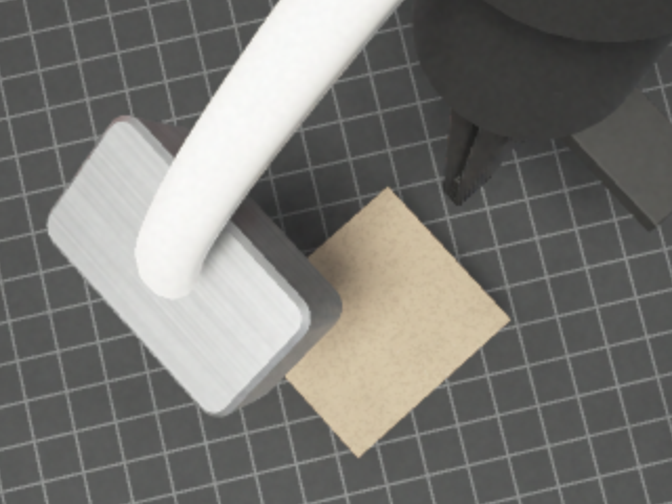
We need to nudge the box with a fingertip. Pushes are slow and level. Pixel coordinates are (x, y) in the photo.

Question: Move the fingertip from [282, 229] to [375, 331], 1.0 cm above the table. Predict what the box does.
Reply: It slides along with almost no turn.
